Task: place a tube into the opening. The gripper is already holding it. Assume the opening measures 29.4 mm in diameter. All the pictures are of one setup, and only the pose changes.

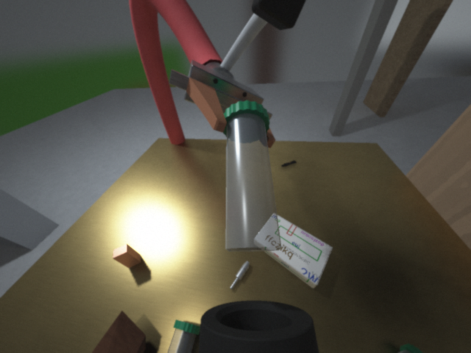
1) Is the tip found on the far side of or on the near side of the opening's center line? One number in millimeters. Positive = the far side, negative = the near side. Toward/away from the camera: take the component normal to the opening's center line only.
0.6
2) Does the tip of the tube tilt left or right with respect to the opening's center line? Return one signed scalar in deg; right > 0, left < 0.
0
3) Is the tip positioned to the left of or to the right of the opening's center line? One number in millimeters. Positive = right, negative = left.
0.9

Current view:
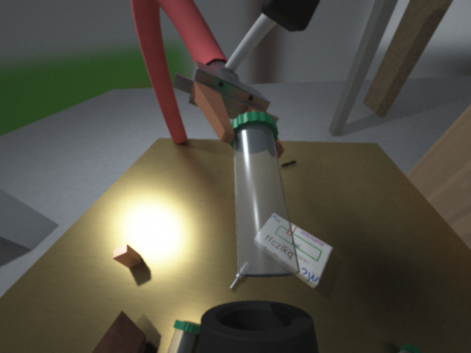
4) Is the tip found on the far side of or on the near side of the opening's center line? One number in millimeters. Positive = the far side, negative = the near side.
-1.1
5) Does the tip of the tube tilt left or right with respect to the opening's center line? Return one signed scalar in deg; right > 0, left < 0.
1
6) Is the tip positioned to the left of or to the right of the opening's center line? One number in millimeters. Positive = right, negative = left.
7.1

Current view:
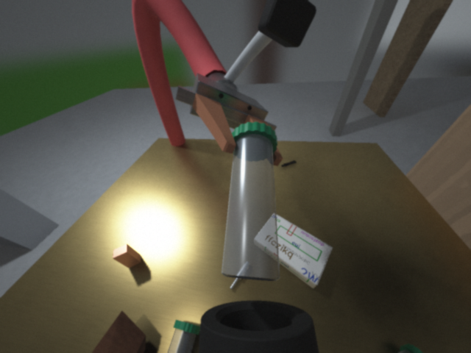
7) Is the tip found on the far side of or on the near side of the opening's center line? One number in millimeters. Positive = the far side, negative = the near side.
2.3
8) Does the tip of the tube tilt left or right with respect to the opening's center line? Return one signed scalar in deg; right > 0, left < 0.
-5
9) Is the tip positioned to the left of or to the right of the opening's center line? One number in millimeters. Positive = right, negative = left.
-1.4

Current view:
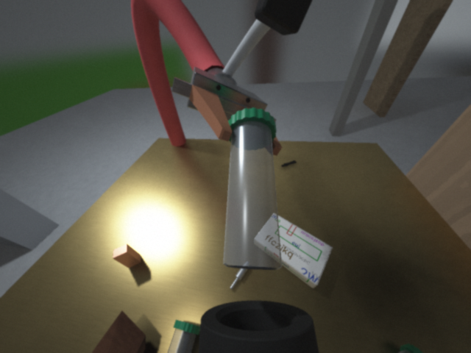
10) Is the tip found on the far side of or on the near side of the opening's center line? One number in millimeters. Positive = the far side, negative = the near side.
-0.1
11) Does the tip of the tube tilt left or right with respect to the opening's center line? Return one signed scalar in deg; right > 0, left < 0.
-3
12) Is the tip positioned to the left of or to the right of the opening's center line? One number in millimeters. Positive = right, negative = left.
-0.2

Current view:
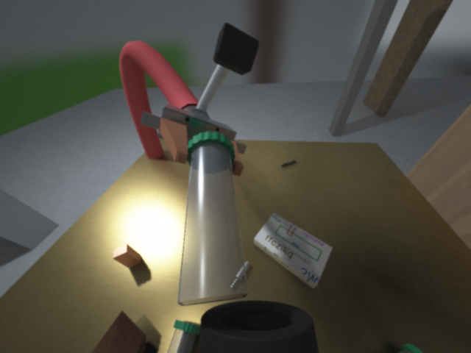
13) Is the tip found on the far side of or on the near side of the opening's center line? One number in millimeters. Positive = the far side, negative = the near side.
-8.6
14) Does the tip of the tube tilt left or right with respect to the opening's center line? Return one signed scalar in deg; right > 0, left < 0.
5
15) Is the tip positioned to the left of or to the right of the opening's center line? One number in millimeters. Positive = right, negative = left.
-16.5

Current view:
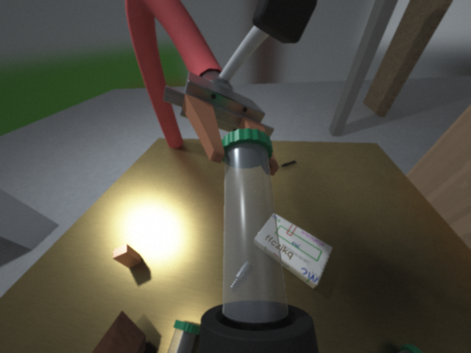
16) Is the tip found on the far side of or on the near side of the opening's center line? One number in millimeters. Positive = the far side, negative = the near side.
0.0
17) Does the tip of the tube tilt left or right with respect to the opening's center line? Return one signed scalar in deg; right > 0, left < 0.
0
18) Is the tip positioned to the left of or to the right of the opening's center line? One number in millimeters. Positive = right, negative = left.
0.0

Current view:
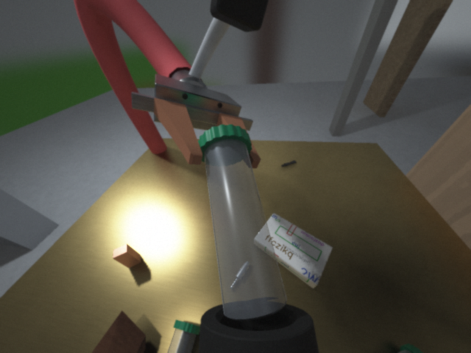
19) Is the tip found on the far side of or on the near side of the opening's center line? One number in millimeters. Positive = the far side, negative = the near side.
-0.3
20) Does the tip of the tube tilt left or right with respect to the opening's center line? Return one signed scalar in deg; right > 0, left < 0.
10
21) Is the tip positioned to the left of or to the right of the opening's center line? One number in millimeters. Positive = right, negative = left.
0.5

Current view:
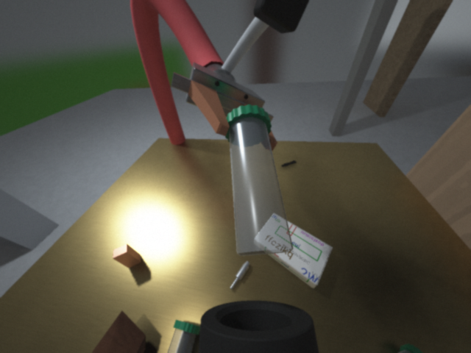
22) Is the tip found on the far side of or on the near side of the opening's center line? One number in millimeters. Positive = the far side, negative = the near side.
1.4
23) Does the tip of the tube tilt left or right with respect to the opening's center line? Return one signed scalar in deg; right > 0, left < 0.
3
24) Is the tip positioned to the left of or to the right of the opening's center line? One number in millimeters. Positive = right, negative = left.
6.4
